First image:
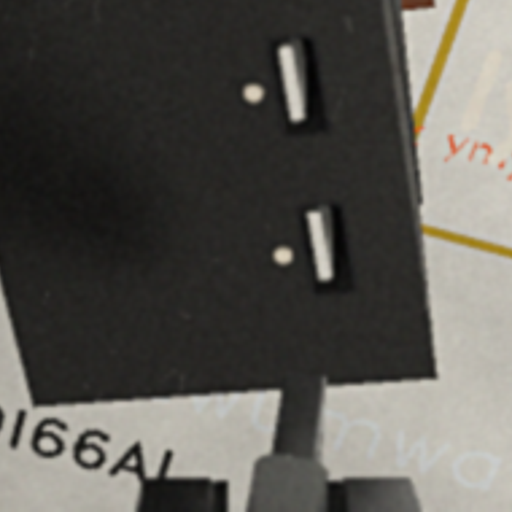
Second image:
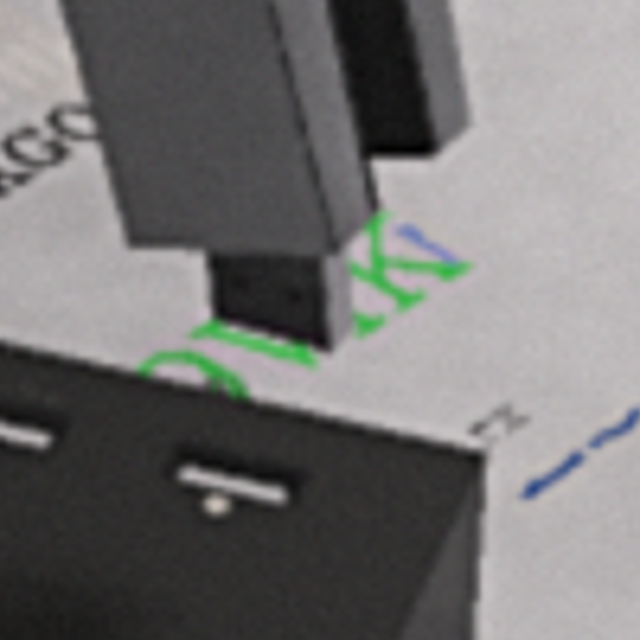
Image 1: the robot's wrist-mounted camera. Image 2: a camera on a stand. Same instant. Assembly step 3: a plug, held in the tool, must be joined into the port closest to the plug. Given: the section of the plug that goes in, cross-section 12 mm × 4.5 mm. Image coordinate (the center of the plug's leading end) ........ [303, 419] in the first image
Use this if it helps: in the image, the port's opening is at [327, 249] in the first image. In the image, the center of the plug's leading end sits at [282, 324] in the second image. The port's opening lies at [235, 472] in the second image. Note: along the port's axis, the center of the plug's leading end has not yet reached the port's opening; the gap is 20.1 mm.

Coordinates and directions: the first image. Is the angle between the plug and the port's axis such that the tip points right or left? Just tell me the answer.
Right

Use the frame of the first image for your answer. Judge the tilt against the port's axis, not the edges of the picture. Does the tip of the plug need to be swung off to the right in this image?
No.

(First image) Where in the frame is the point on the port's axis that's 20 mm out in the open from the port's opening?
[326, 380]

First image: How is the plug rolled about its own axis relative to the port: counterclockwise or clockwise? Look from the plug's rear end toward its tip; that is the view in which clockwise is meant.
Clockwise

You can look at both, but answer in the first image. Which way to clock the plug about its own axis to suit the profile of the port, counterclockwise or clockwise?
Counterclockwise

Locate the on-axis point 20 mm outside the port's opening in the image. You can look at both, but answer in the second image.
[241, 293]

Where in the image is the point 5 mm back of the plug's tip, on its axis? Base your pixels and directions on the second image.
[278, 279]

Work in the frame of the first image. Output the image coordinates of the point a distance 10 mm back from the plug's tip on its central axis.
[293, 495]

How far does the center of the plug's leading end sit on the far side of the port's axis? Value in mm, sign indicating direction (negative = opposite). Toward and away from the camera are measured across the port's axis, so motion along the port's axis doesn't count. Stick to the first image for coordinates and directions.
5.3

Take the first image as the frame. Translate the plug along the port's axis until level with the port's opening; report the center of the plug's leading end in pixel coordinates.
[306, 284]

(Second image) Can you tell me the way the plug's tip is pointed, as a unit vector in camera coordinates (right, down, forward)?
[0.09, 0.80, 0.59]

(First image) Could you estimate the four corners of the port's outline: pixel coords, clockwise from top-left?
[298, 207], [340, 204], [355, 290], [313, 294]

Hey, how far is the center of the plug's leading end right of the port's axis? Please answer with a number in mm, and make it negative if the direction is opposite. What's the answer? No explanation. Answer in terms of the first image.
-2.4

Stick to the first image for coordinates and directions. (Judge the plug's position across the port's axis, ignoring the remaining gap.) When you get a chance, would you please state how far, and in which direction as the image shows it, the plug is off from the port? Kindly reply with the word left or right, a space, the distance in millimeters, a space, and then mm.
left 2.4 mm

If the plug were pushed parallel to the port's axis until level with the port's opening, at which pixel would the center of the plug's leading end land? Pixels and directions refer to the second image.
[276, 505]
